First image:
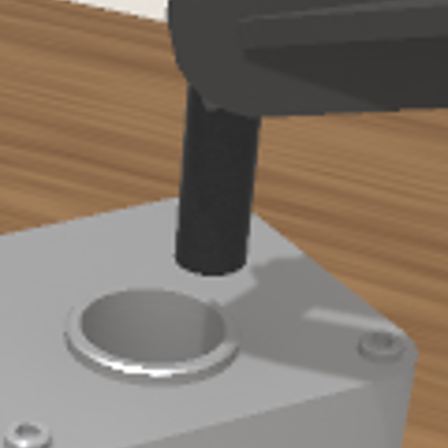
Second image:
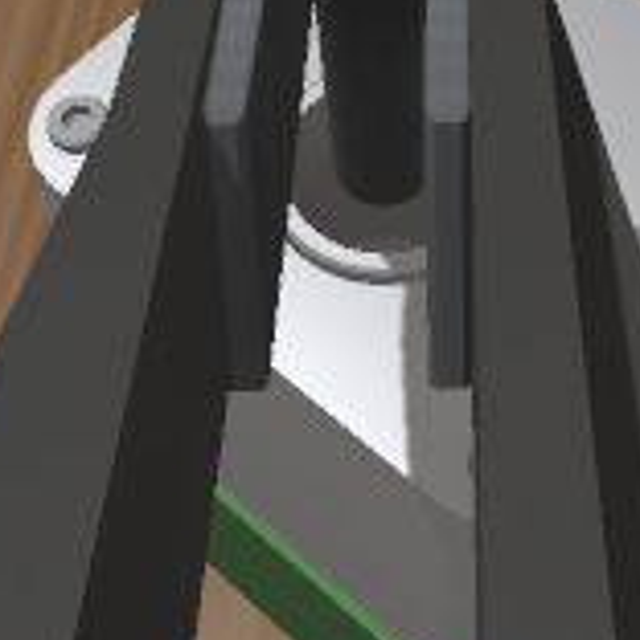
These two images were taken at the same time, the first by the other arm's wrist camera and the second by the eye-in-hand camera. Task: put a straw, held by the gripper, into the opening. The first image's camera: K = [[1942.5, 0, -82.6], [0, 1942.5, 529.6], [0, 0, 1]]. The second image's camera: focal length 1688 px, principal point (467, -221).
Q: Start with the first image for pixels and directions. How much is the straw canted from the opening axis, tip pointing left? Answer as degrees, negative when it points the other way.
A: -1

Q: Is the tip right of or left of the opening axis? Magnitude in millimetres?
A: 6 mm right

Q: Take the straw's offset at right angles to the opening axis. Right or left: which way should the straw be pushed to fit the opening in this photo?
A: It should be pushed to the left.

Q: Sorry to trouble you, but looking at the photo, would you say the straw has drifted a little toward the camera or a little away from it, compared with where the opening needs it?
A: toward

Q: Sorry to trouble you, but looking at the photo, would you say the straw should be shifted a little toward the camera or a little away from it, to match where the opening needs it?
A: away
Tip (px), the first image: (210, 257)
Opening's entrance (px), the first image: (152, 325)
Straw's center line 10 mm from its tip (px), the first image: (217, 182)
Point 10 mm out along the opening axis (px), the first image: (158, 253)
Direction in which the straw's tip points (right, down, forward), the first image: [0.01, 0.79, 0.62]
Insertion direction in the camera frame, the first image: [0.00, 0.80, 0.60]
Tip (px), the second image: (384, 159)
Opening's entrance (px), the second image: (384, 161)
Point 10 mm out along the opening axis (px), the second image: (384, 98)
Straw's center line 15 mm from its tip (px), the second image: (377, 52)
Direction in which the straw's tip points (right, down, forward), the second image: [0.00, 0.70, 0.72]
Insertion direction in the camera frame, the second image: [-0.03, 0.70, 0.72]
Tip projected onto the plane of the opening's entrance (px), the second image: (384, 226)
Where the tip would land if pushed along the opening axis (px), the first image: (202, 336)
